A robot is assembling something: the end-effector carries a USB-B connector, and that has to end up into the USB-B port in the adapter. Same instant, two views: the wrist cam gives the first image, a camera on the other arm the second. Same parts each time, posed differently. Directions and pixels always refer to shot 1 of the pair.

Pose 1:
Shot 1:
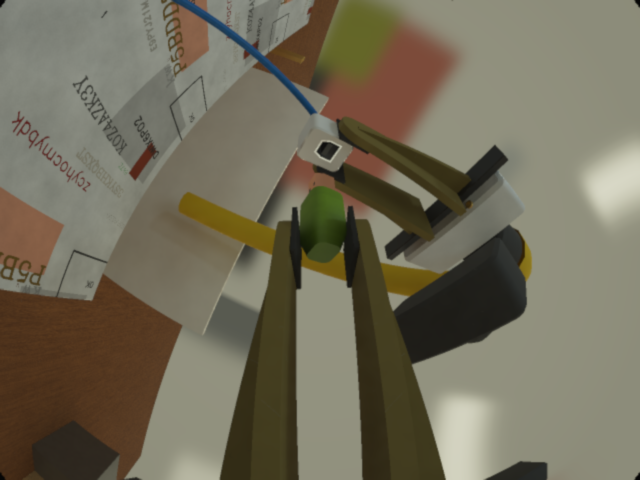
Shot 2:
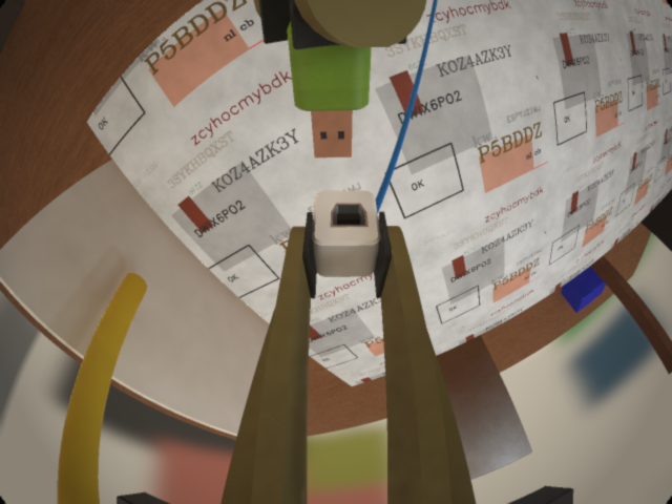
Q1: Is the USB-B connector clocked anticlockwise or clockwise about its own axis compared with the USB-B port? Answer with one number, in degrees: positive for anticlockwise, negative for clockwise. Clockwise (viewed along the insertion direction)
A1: 0
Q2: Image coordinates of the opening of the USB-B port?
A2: [327, 150]
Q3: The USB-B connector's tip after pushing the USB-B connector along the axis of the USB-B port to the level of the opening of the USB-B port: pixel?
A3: [319, 155]
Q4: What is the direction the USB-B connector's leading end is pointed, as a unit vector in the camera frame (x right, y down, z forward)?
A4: [-0.03, -0.78, 0.63]

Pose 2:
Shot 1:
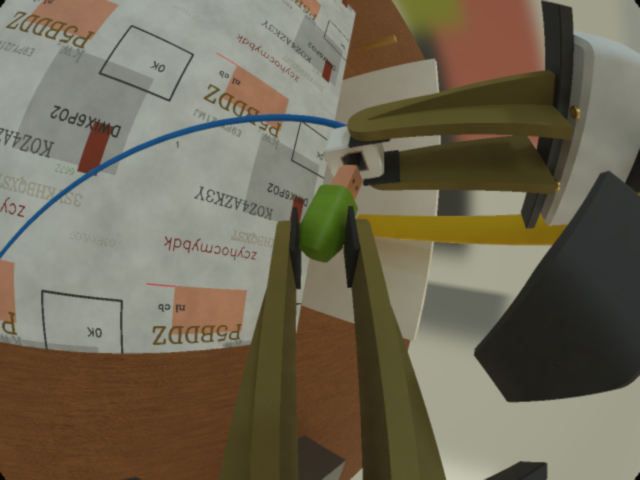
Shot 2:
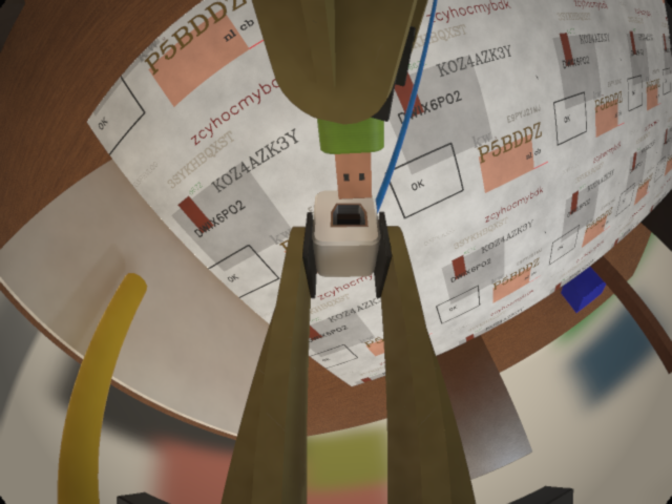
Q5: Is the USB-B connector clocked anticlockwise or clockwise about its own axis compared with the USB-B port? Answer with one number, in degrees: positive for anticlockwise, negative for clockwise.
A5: -2
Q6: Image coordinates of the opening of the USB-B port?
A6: [354, 162]
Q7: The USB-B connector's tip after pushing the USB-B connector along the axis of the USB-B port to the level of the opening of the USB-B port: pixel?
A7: [352, 159]
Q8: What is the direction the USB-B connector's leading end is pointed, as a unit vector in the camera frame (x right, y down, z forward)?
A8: [0.39, -0.85, 0.36]

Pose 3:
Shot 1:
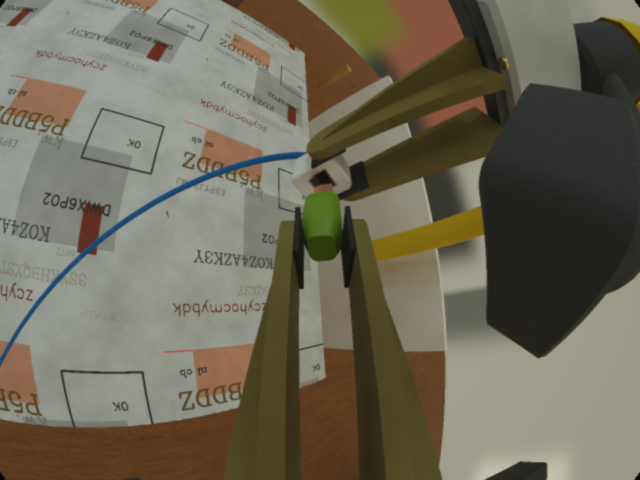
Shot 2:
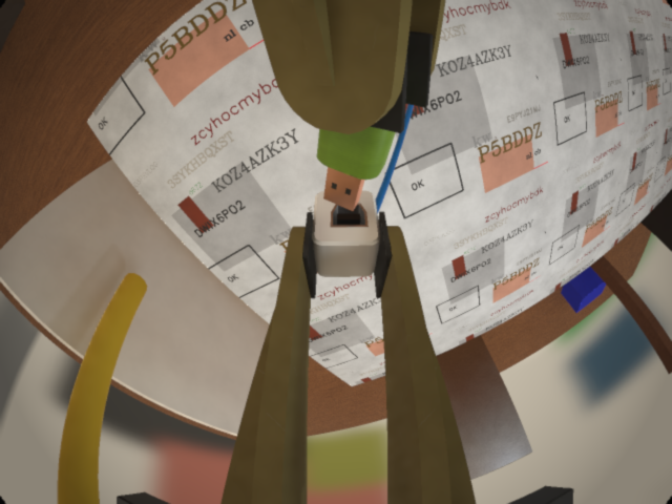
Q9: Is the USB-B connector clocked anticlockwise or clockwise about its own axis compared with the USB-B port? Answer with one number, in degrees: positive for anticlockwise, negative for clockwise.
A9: -24
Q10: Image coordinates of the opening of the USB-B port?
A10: [322, 181]
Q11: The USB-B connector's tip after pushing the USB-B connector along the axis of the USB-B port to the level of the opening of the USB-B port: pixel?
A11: [323, 184]
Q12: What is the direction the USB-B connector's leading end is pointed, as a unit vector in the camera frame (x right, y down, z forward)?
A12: [0.03, -0.62, 0.78]
